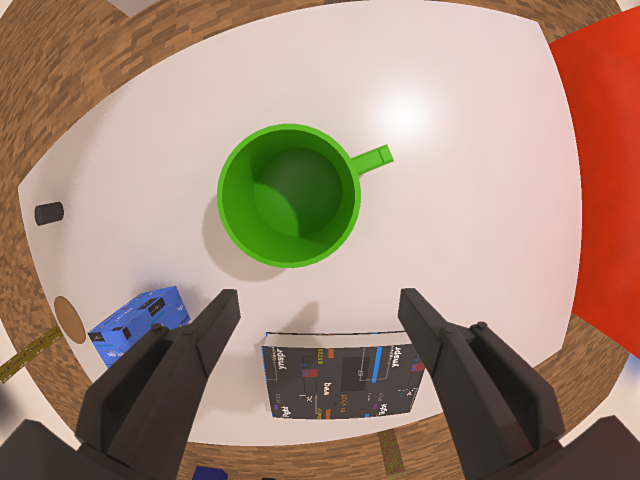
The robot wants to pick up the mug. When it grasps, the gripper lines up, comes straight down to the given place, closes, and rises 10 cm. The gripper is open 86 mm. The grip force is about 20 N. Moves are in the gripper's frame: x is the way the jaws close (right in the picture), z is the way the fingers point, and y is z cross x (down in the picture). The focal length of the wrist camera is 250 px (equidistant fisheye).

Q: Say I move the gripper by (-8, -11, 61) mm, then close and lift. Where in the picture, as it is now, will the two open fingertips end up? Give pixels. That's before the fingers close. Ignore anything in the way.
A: (250, 253) and (365, 252)

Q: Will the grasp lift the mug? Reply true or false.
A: false
